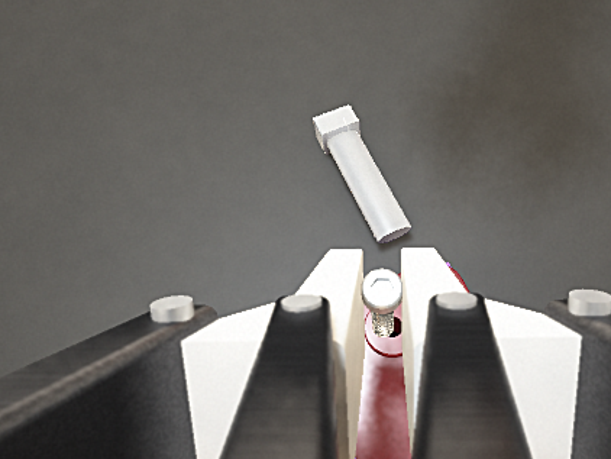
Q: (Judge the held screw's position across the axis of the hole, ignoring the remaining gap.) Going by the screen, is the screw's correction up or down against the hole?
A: The correction is up on the screen.
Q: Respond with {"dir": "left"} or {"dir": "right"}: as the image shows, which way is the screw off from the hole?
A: {"dir": "left"}
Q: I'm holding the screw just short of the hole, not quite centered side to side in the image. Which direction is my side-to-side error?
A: Leftward.
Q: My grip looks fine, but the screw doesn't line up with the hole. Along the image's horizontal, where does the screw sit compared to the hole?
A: To the left of it.
